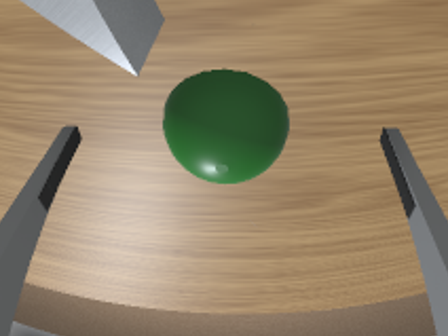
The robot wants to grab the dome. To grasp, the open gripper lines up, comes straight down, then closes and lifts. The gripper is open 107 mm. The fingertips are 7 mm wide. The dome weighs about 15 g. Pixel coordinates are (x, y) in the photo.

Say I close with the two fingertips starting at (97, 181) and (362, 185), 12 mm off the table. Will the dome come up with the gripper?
No
